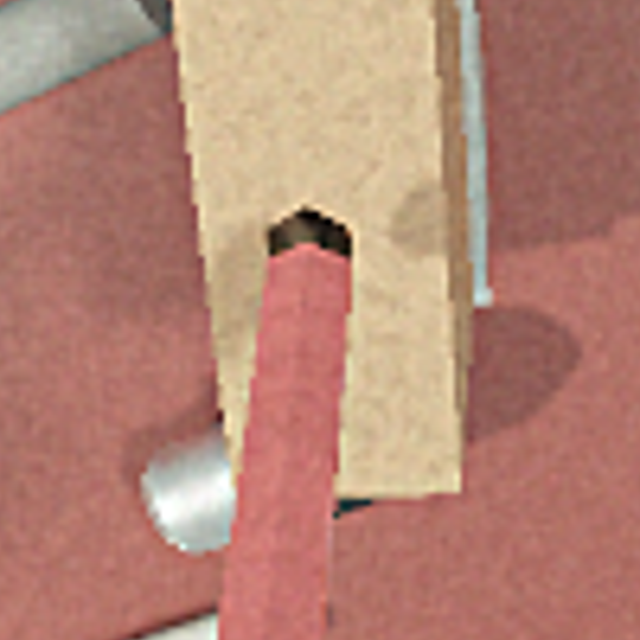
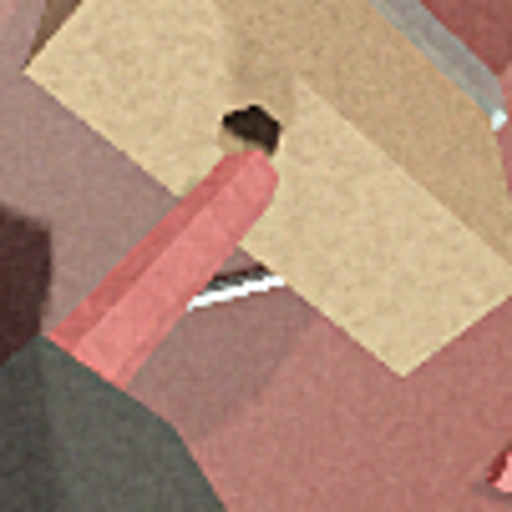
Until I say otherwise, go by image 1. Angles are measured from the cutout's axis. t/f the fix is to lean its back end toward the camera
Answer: true

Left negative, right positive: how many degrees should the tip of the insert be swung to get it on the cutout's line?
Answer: 6°

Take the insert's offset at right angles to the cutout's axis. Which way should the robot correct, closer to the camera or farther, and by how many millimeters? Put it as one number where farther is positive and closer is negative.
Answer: +1.3 mm

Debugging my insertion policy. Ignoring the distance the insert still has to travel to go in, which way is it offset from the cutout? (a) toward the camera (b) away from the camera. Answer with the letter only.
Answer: a

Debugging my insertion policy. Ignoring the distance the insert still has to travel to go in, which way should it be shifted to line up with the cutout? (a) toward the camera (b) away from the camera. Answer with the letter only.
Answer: b
